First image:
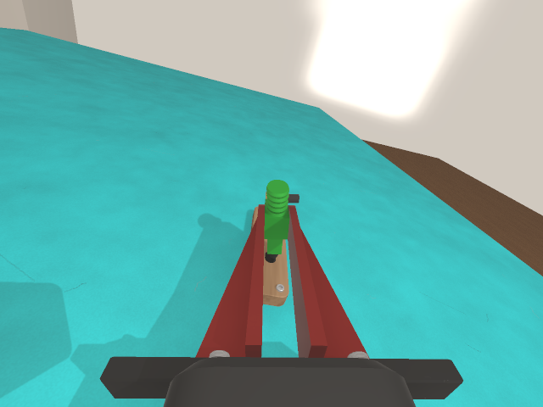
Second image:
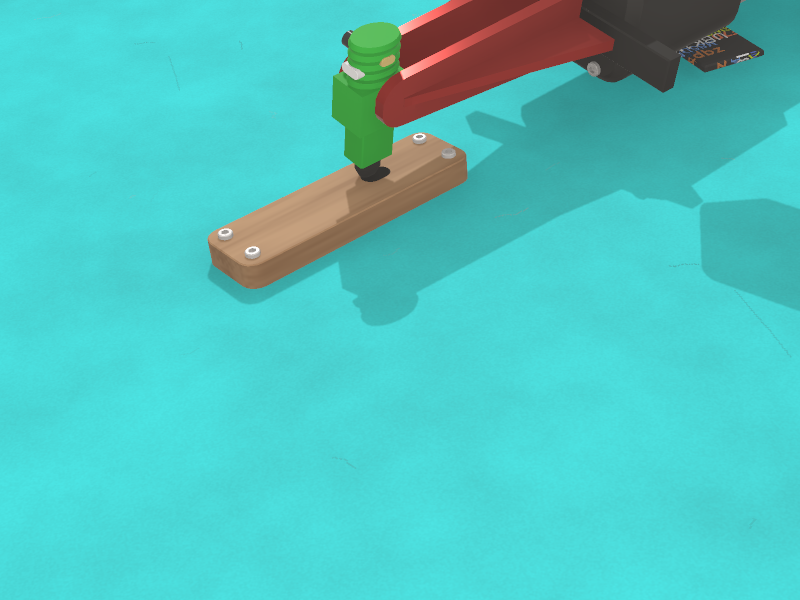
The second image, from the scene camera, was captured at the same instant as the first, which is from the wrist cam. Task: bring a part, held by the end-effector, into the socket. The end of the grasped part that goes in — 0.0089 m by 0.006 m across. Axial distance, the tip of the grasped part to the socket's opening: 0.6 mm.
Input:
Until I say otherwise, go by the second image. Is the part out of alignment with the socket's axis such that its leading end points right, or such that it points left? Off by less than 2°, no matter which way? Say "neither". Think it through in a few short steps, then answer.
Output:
Leading end at (367, 172)
50 mm back along its center line: (374, 38)
If it were straight, that would be at (350, 26)
The difference has a component of 23.1 px right
At about 3.41 px/mm, that's 23.1 / 3.41 = 6.8 mm
Its back end leans asin(6.8 / 50) = 8° that way, so its leading end points left
So: left

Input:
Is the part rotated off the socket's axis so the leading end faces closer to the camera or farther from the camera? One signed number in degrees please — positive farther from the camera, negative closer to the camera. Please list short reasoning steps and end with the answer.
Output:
If it were straight, the part would be seen about 60° from end-on
It's seen about 51° from end-on
Its back end leans 60 - 51 = 9° closer to the camera, so its leading end points farther from the camera
So: +9

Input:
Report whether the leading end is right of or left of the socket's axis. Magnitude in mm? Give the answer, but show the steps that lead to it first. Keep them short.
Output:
Leading end at (367, 172), socket at (375, 174)
Gap along the axis ≈ 0.6 mm
Pushed straight in, it lands at (367, 174)
Its miss has a component of 8.2 px left
Scale that way ≈ 3.16 px/mm
Offset = 8.2 / 3.16 = 2.6 mm
So: left, 2.6 mm

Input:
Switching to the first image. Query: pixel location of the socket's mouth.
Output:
(270, 257)

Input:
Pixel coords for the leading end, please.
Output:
(273, 255)

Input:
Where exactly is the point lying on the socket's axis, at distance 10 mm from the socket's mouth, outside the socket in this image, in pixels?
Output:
(274, 245)

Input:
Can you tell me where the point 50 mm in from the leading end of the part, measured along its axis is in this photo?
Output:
(277, 188)

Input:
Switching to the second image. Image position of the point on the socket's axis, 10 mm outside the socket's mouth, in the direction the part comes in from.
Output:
(372, 146)

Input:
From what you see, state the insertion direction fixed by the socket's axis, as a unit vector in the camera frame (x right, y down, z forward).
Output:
[0.08, 0.81, 0.58]

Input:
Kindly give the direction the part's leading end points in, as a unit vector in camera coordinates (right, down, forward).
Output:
[-0.06, 0.71, 0.70]

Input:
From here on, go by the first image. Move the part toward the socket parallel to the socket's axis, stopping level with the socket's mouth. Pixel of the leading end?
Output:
(273, 255)

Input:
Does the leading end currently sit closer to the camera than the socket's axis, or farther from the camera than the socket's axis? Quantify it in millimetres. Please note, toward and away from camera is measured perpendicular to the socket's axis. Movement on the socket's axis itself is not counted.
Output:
farther, 2.1 mm

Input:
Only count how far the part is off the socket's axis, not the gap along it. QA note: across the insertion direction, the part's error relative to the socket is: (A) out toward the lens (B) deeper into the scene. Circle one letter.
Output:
B

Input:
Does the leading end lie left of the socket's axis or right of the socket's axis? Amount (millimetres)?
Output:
right, 1.6 mm

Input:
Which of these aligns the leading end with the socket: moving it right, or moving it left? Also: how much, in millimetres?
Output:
left, 1.6 mm
